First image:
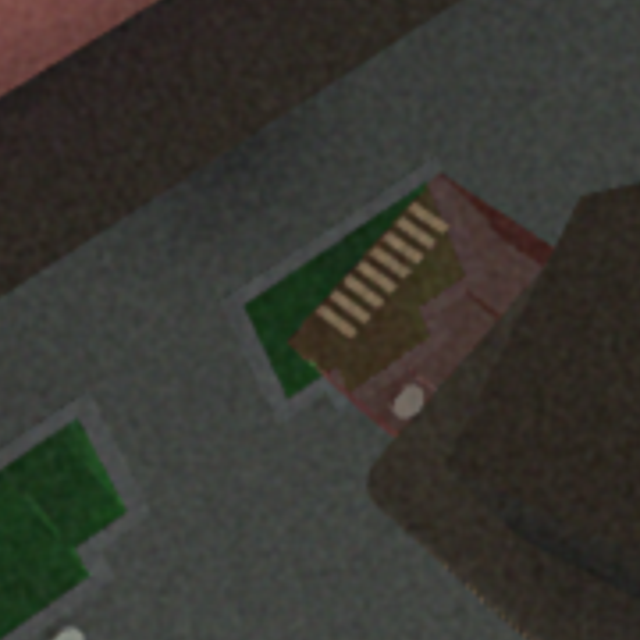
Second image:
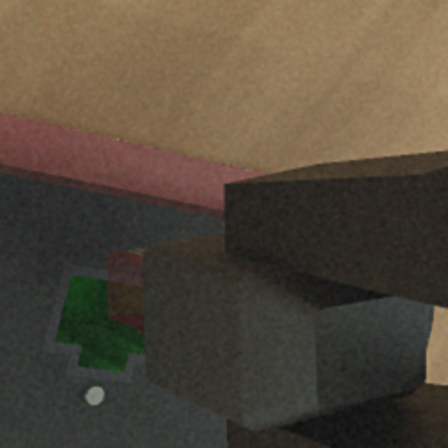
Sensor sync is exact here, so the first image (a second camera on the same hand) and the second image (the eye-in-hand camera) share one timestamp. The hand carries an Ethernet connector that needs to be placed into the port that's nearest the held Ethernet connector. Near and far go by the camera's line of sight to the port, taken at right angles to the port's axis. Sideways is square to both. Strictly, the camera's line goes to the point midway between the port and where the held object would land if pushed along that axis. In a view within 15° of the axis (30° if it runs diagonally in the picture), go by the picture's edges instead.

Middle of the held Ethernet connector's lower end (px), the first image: (397, 289)
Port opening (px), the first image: (357, 289)
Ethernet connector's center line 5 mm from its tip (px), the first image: (446, 325)
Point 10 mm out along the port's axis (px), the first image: (448, 367)
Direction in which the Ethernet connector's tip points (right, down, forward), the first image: [-0.62, -0.25, 0.75]
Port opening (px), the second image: (114, 316)
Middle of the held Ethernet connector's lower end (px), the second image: (157, 277)
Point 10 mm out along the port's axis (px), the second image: (151, 336)
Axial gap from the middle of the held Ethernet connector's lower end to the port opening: 9.5 mm
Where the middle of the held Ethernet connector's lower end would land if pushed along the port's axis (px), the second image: (121, 260)
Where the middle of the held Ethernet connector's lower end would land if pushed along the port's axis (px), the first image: (310, 217)
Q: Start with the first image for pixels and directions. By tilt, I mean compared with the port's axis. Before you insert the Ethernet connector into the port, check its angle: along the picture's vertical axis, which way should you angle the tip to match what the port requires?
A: Up
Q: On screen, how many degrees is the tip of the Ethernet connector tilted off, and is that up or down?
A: 2°, down
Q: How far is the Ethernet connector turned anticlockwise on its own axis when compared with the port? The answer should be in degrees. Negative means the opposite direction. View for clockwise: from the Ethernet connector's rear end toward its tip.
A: 17
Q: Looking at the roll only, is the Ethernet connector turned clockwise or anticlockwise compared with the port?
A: Anticlockwise
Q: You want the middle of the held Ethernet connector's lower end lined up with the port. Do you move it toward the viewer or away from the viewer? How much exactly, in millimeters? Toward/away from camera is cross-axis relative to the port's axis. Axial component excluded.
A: Away, 5.9 mm
